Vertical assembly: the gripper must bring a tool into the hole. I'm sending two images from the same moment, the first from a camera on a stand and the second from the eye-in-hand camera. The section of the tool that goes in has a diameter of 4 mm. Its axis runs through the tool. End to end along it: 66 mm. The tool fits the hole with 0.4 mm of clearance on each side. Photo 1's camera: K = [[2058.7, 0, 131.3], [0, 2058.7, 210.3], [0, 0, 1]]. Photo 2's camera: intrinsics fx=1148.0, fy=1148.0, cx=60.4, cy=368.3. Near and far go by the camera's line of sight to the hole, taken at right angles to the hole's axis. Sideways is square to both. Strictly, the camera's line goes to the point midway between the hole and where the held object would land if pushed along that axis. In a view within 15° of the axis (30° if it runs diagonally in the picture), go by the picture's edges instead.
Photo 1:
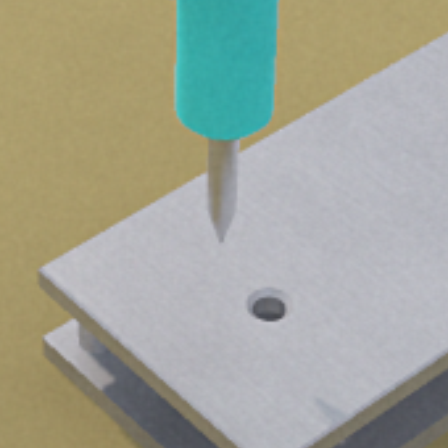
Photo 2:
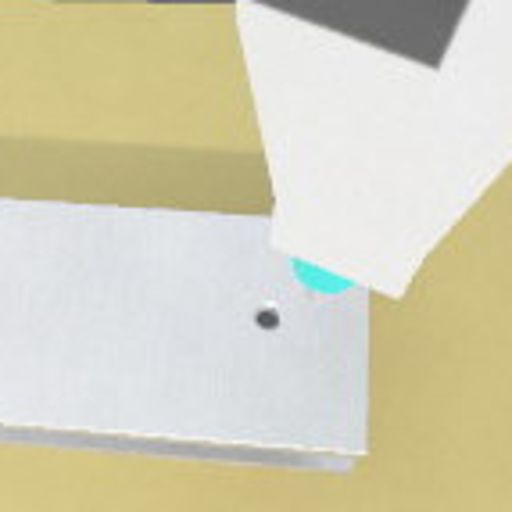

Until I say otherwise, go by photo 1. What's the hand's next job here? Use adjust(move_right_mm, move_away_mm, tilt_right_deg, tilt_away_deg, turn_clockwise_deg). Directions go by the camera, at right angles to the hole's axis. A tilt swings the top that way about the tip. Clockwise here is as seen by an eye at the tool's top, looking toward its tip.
adjust(6.8, 2.5, 0, -2, 0)
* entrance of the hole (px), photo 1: x=269, y=304
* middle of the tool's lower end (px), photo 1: x=220, y=241
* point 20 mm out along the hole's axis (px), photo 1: x=273, y=197
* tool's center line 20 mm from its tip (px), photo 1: x=224, y=123
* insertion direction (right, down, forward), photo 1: [0.02, 0.73, 0.69]
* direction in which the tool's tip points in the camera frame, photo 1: [0.01, 0.75, 0.66]
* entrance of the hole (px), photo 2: x=268, y=315
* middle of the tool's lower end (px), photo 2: x=312, y=305
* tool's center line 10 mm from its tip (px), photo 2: x=319, y=286
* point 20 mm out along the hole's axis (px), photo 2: x=280, y=277
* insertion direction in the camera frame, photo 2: [0.06, 0.31, 0.95]
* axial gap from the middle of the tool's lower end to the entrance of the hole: 14.2 mm
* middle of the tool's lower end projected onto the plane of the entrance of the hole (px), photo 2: x=301, y=331
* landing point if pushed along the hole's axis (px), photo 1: x=219, y=316
